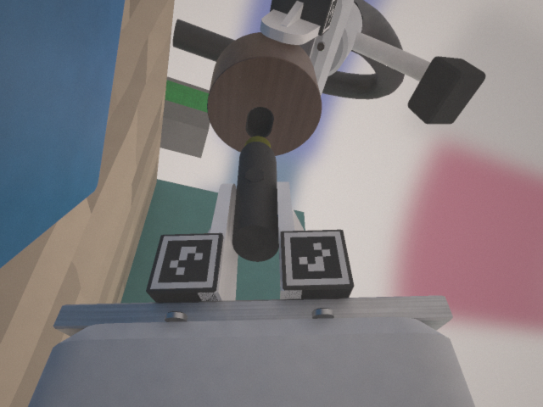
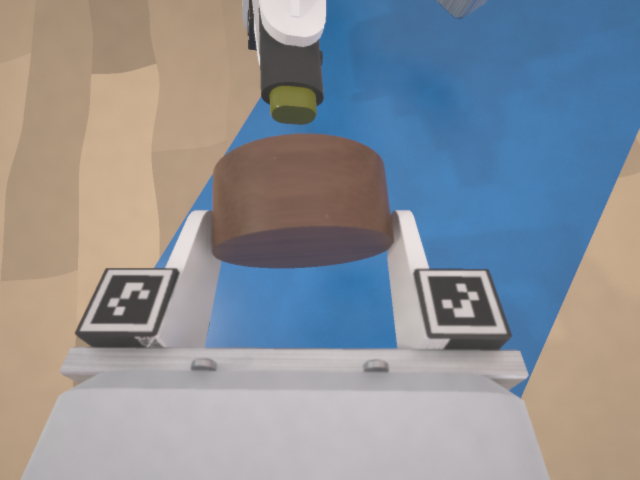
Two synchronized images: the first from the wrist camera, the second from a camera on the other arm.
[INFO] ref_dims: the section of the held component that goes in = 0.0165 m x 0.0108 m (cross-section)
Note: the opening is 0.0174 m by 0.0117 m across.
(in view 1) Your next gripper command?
Roll the held component 12° clockwise, as seen from its tail end. Shift the held component 0.6 mm to the right and 4.6 mm away from the viewer. Then slide it straight in.

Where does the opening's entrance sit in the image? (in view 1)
(259, 123)

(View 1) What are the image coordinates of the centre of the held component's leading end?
(258, 151)

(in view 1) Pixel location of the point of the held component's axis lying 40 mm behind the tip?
(256, 230)

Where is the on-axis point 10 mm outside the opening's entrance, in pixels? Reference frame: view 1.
(259, 136)

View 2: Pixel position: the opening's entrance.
(283, 182)

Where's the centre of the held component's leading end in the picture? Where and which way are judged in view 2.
(293, 115)

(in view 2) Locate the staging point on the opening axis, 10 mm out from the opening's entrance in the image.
(282, 154)

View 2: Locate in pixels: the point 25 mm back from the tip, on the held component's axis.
(290, 57)

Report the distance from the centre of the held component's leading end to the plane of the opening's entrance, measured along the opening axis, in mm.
25.6 mm

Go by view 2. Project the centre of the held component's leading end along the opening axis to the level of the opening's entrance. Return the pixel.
(297, 183)

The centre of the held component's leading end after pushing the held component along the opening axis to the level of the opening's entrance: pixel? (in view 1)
(258, 115)

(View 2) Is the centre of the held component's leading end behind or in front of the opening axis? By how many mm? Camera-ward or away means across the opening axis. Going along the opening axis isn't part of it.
behind, 1.0 mm
